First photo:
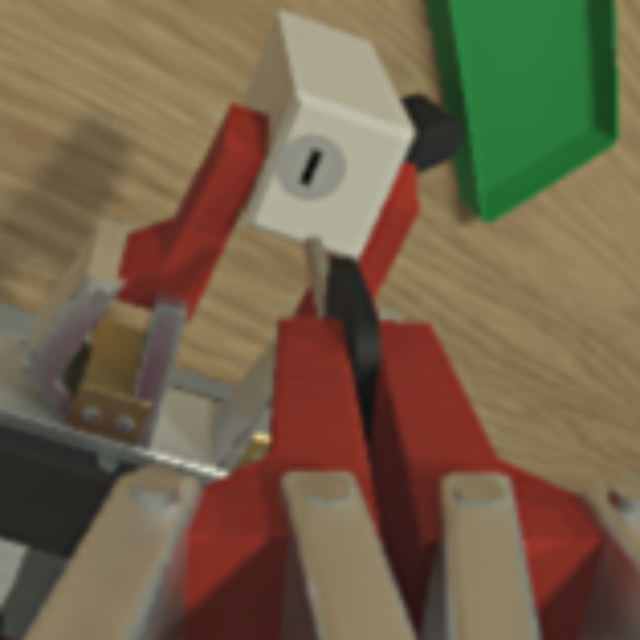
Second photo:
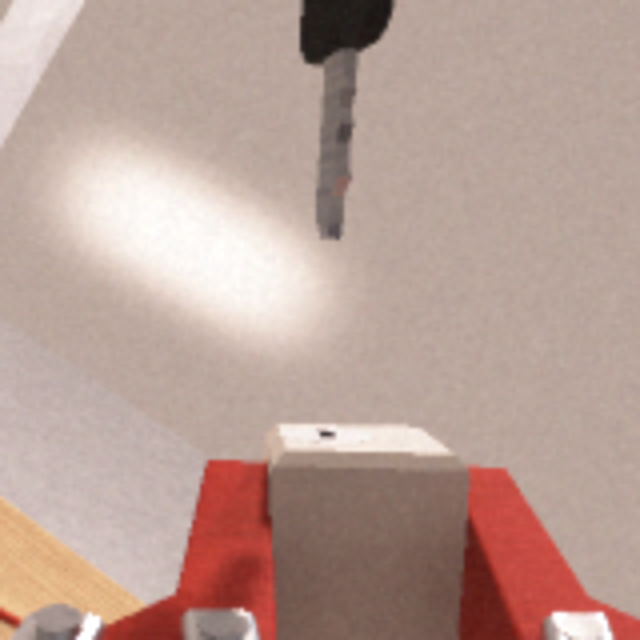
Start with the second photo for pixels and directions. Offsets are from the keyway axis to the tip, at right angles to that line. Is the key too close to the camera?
Yes.

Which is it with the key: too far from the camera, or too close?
Too close to the camera, 4 mm.

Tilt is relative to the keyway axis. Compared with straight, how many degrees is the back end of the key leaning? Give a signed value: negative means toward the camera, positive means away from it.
+2°

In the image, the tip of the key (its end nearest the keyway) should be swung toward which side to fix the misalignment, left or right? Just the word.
right

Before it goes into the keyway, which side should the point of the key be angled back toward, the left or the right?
It should be angled back toward the right.
